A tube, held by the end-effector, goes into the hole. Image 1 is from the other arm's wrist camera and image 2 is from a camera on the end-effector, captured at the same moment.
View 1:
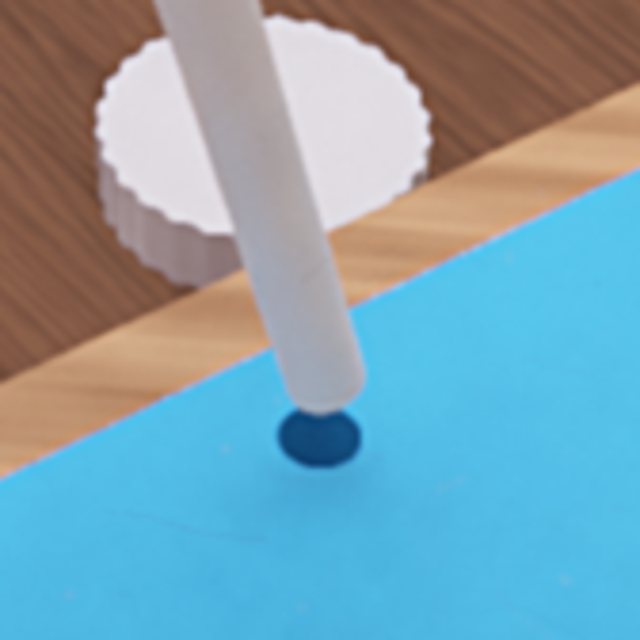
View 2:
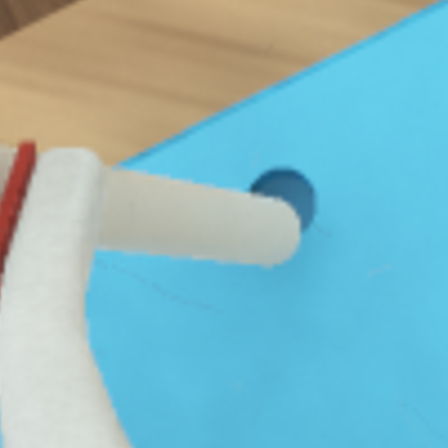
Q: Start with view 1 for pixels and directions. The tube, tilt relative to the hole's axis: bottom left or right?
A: right
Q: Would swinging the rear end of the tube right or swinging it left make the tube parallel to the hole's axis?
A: right
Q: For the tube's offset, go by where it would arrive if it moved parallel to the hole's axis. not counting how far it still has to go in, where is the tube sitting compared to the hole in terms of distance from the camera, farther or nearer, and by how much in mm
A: nearer, 4 mm
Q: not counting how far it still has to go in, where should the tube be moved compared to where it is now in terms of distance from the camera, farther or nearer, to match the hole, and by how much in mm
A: farther, 4 mm
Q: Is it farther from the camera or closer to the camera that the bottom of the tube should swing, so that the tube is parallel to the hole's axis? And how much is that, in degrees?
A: 5° closer
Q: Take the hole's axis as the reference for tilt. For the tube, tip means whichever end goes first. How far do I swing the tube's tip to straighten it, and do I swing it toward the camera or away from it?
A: 5°, toward the camera
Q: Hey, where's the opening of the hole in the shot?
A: (319, 436)
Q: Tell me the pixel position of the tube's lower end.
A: (326, 380)
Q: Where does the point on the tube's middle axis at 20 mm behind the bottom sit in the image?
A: (280, 236)
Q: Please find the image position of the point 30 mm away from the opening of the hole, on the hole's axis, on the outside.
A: (336, 210)
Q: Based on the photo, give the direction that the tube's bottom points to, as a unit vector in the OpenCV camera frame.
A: [0.21, 0.48, 0.85]
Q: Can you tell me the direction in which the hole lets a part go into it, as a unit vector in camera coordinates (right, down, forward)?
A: [-0.04, 0.55, 0.83]
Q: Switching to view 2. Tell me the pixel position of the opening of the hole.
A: (281, 203)
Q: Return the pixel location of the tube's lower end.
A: (269, 231)
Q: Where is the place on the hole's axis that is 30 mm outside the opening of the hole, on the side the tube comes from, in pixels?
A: (268, 179)
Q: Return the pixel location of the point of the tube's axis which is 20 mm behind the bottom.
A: (211, 223)
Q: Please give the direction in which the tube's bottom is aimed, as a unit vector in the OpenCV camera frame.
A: [0.30, 0.28, 0.91]
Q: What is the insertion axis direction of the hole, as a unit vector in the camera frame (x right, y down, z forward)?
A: [0.03, 0.31, 0.95]
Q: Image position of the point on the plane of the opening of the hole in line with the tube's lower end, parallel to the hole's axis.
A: (275, 239)
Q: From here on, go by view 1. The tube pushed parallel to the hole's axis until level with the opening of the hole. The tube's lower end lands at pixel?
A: (319, 469)
